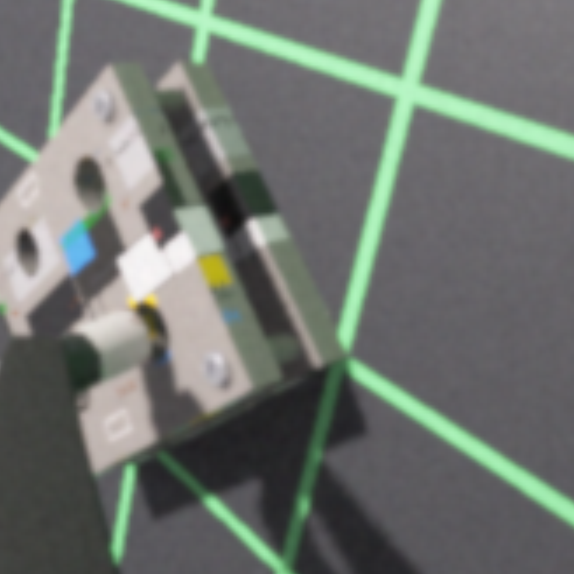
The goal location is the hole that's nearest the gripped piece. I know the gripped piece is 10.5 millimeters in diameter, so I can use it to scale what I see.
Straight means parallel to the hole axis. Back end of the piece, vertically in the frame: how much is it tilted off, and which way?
8°, down
